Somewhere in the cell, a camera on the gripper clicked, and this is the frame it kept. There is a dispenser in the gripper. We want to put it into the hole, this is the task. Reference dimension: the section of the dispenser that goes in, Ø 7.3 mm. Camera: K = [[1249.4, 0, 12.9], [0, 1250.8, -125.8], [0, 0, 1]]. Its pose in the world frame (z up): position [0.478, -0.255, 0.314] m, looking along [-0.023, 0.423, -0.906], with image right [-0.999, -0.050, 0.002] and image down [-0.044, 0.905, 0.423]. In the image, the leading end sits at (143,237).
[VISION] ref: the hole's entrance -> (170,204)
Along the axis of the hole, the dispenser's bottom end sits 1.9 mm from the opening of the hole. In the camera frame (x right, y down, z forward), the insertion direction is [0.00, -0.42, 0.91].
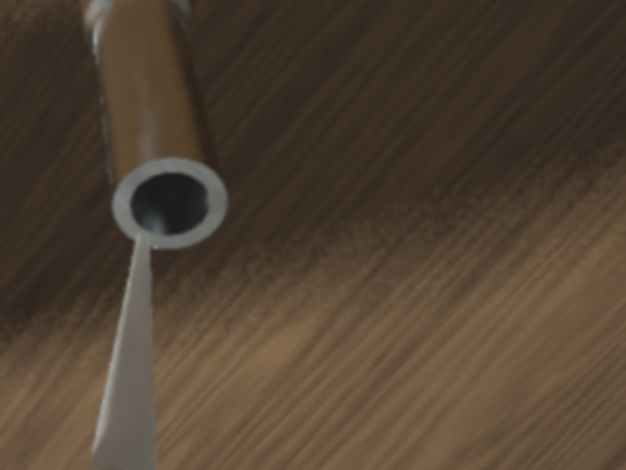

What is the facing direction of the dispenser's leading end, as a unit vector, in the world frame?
[-0.15, -0.02, -0.99]
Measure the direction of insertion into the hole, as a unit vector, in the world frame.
[0.00, 0.00, -1.00]
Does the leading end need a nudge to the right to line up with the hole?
yes
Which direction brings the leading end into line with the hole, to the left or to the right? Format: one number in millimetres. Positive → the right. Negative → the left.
4
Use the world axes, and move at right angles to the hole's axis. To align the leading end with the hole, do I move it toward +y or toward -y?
-y
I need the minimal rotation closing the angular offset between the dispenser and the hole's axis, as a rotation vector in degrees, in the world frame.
[1, -9, 0]
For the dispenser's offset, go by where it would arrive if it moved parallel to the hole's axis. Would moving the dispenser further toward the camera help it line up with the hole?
Yes
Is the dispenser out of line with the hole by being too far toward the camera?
No
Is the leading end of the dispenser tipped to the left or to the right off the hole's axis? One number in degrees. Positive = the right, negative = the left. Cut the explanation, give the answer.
9.0
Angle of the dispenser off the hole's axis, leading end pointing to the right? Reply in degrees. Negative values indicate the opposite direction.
9.0
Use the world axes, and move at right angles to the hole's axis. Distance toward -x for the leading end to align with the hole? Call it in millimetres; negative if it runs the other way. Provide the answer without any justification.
3
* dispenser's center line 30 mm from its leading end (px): (125,438)
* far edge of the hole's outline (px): (174,235)
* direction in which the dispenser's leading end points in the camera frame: [0.15, -0.43, 0.89]
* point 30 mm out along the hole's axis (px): (203,397)
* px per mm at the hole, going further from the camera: 6.4
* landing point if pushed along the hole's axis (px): (142,226)
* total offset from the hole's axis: 5 mm
